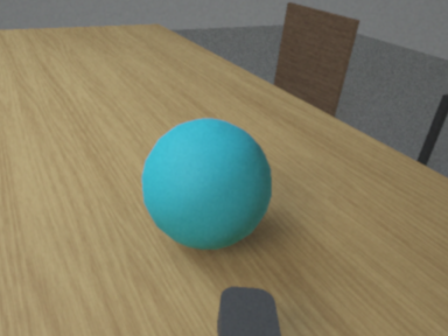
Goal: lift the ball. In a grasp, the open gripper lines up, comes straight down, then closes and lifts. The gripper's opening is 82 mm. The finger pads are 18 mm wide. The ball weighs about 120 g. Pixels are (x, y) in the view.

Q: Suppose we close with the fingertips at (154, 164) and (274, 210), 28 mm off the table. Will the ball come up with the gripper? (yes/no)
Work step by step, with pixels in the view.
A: Way in: clear.
The fingers overlap it by 44 mm from their tips.
Width at the pads: 72 mm
Once gripped, the pads press on it head-on.
Weight: about 120 g
Center of mass: (206, 183), 10 mm horizontally from the middle of where it's gripped
The pads can hold that.
Answer: yes
